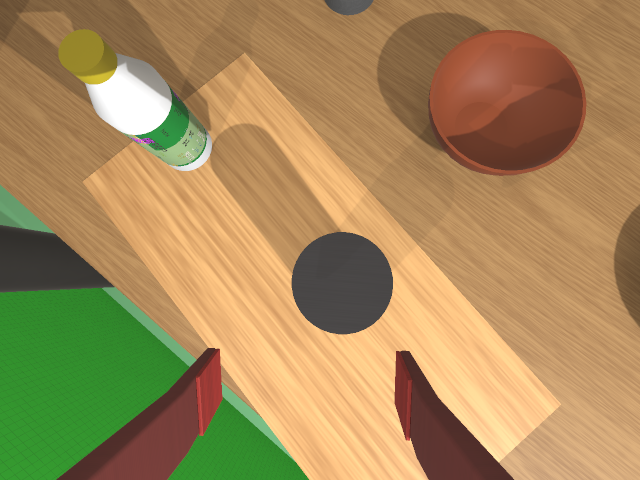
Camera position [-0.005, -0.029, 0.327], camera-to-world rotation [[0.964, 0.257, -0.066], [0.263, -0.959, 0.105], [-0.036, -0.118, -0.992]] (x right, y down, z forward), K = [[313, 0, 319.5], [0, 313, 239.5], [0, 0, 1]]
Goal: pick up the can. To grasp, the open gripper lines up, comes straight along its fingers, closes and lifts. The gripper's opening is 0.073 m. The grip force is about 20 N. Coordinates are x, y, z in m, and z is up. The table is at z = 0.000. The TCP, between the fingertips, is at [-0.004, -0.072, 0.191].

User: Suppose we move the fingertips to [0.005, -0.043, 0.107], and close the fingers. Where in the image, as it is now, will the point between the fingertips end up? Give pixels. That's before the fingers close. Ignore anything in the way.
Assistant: [340, 299]

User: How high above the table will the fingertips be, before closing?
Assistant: 0.107 m

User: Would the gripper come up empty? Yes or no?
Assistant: No
